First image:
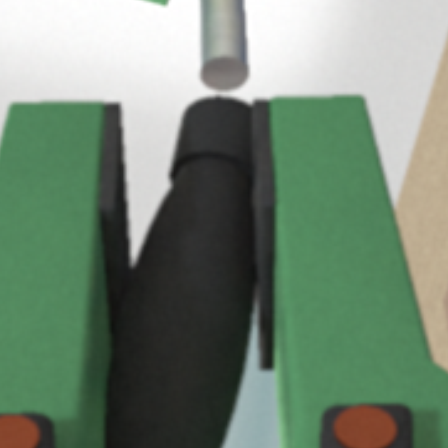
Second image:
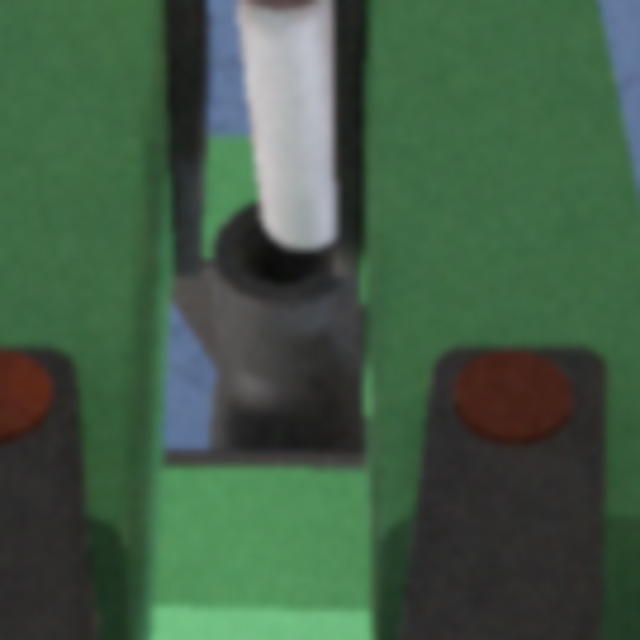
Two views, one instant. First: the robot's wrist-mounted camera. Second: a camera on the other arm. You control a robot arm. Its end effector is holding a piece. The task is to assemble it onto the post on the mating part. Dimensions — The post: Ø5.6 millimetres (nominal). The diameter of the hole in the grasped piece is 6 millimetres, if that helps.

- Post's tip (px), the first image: (224, 74)
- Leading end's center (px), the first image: (225, 124)
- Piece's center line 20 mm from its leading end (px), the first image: (196, 271)
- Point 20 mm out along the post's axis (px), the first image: (228, 218)
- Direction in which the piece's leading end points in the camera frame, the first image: [0.14, -0.78, 0.61]
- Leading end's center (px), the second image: (282, 249)
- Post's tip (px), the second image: (306, 210)
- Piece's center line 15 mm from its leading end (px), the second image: (291, 384)
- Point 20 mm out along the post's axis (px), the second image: (319, 351)
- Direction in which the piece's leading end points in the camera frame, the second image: [-0.03, -0.70, -0.72]
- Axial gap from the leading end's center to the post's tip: 5.6 mm
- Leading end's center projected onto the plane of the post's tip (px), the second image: (277, 207)
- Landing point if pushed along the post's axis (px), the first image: (224, 86)
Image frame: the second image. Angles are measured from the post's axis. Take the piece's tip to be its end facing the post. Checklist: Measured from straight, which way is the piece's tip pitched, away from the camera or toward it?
The tip is pitched 10° away from the camera.
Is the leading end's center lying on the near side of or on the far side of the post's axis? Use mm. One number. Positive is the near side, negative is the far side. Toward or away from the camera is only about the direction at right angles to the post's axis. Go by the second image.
-0.4
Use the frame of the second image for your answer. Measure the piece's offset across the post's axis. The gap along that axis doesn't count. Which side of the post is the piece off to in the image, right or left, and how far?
Left, 1.8 mm
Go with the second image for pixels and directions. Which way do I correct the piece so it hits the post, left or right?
right
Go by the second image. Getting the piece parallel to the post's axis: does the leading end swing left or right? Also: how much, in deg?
2° left
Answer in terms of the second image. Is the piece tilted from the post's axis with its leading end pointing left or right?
Right
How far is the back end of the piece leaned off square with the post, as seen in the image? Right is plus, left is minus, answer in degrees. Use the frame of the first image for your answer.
-10°
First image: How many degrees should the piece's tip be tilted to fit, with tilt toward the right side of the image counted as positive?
-10°
